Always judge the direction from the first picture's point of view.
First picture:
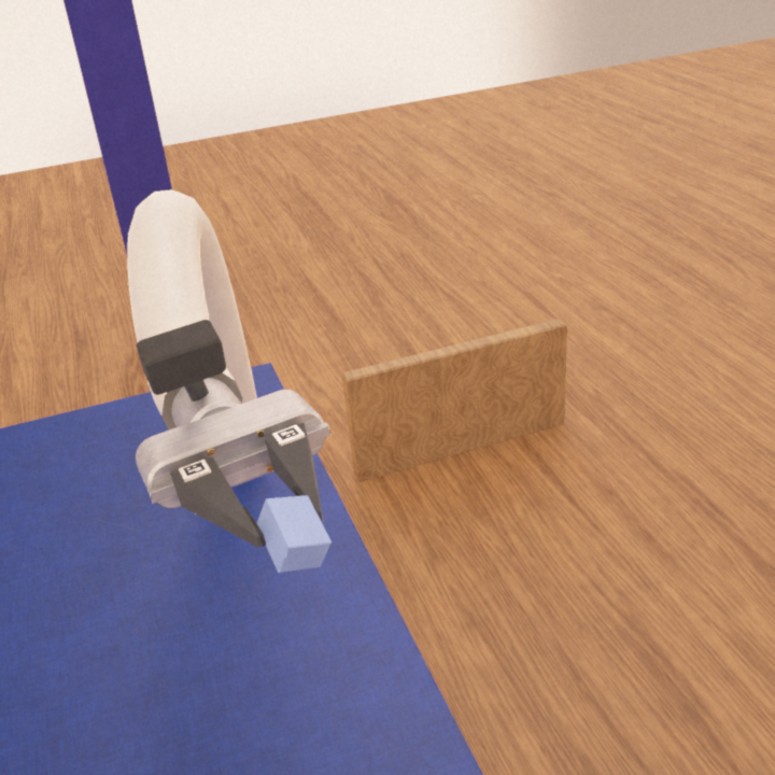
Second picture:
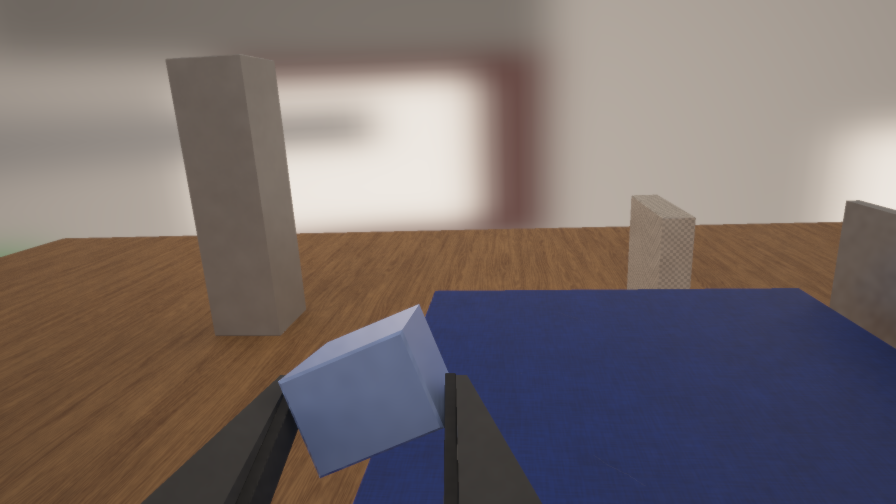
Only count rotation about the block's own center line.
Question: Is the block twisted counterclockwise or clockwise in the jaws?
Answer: clockwise
